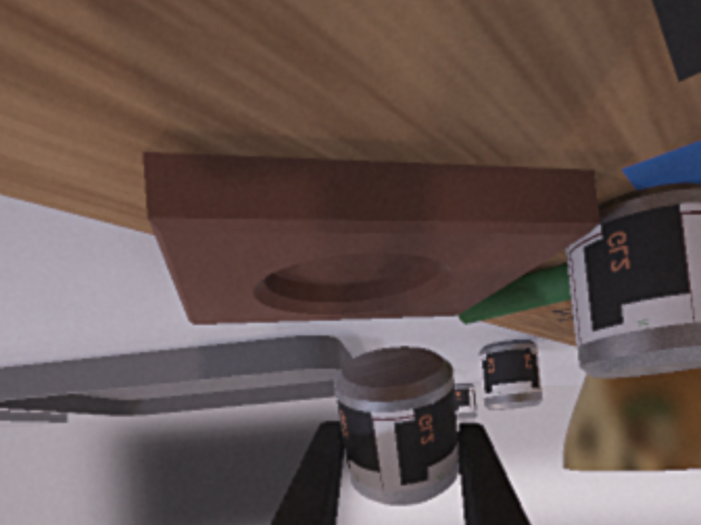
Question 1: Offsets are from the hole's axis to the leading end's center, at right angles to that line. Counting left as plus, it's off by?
-5.9 mm

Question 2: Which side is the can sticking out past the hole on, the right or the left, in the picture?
right

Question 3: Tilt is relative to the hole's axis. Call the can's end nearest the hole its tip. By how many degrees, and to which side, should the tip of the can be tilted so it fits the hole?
2.0° to the right

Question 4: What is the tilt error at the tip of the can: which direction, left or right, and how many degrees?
Left, 2.0°

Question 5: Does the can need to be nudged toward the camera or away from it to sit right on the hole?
Toward it

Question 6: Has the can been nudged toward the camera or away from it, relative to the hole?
Away from it

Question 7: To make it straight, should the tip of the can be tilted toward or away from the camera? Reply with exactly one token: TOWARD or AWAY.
AWAY

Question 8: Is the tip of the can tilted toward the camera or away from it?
toward
